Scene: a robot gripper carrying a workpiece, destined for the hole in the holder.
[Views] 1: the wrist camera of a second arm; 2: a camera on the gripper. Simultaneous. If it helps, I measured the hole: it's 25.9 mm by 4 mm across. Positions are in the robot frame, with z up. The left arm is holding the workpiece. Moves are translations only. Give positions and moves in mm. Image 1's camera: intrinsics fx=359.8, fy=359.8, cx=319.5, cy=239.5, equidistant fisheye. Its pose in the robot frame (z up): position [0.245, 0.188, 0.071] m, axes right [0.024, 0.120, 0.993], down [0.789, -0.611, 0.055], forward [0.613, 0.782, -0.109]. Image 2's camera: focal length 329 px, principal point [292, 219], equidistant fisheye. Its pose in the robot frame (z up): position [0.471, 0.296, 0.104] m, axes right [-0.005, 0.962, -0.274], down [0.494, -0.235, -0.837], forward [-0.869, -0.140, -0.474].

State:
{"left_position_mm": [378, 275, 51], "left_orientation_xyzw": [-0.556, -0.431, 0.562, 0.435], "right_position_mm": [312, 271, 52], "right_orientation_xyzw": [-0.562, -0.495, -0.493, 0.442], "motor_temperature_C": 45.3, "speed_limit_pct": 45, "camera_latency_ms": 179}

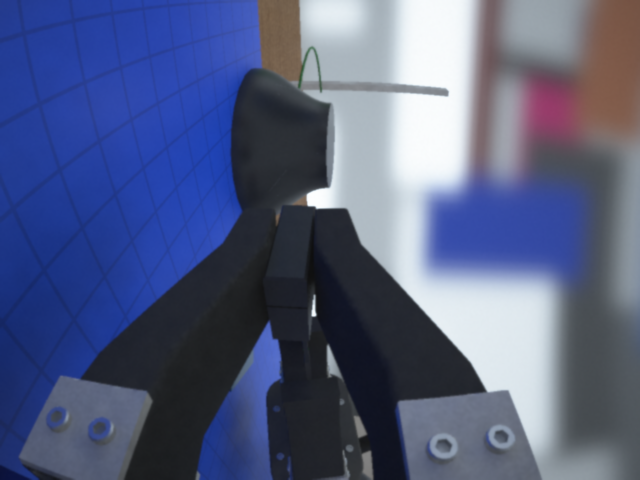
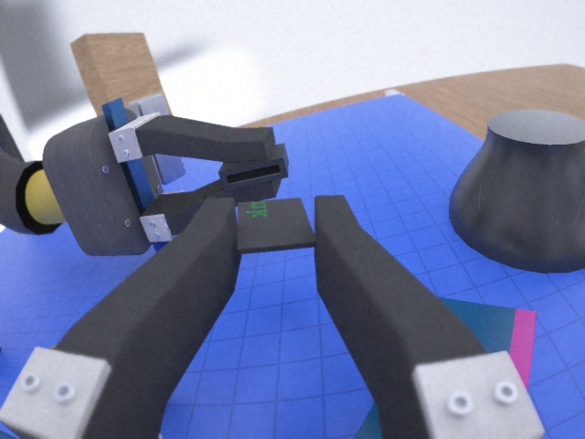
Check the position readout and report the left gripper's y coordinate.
275
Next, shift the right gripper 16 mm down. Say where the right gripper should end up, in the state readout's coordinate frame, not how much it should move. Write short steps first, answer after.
Now at [312, 271, 52]
Move by [0, 0, -16]
x: 312 + 0 = 312
y: 271 + 0 = 271
z: 52 - 16 = 36
=> [312, 271, 36]
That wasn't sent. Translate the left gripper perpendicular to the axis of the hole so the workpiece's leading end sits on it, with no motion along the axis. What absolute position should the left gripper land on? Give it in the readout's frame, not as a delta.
[378, 265, 52]
